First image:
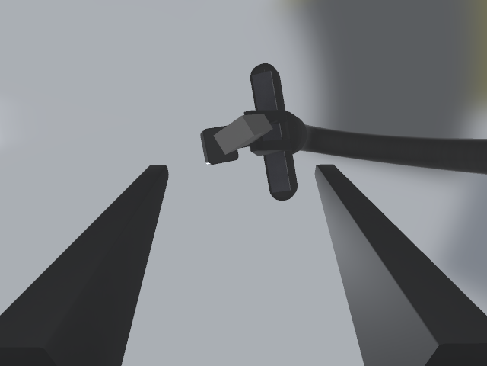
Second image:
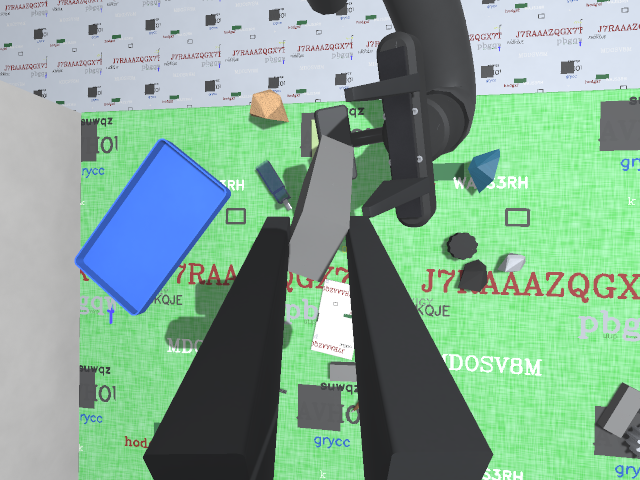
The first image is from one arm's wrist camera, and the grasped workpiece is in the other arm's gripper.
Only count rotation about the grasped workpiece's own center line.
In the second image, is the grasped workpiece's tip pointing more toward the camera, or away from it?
away
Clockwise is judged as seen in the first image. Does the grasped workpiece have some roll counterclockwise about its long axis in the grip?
yes
